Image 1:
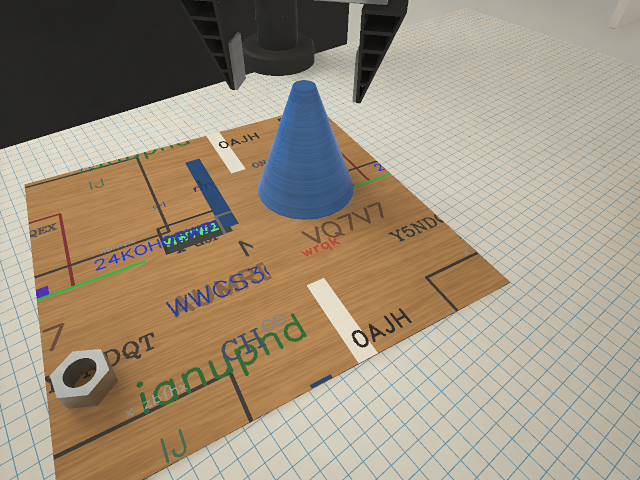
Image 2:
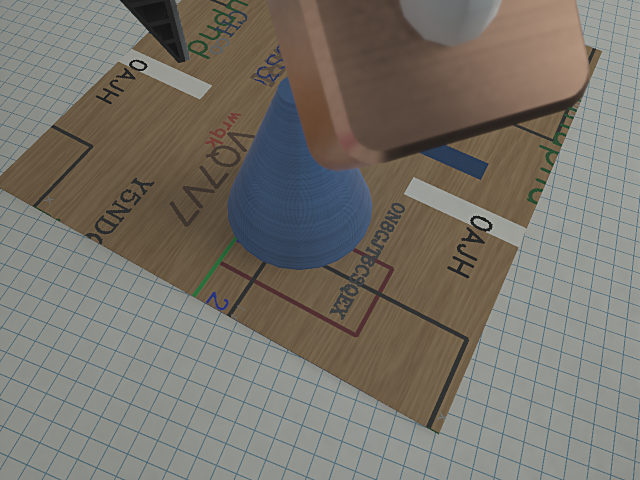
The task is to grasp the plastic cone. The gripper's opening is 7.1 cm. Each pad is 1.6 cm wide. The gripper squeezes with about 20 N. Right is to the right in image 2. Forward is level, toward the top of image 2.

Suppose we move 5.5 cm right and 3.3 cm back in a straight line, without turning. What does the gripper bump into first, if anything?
Nothing
